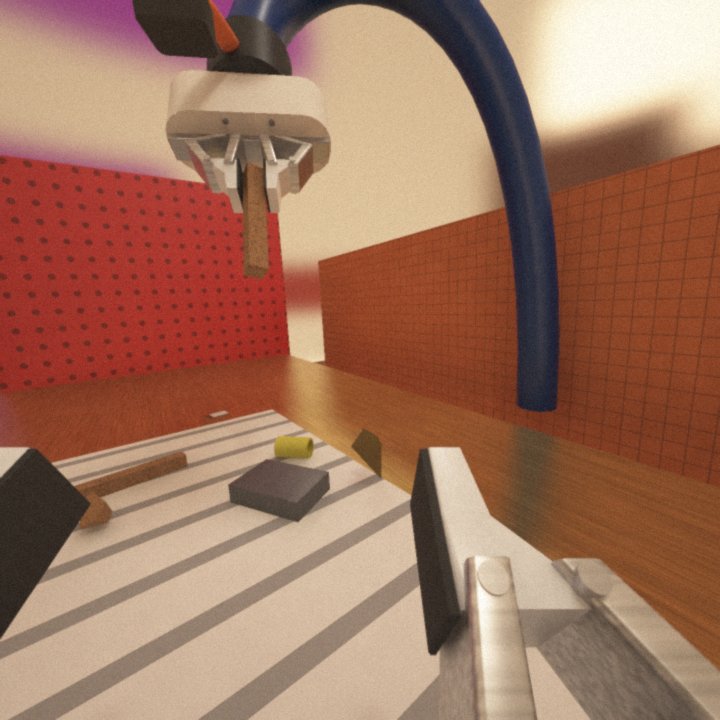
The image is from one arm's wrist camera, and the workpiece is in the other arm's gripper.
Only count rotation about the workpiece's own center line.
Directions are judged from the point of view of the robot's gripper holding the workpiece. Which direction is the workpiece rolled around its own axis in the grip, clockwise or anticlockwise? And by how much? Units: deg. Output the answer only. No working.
28° anticlockwise

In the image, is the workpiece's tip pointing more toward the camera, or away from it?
Toward
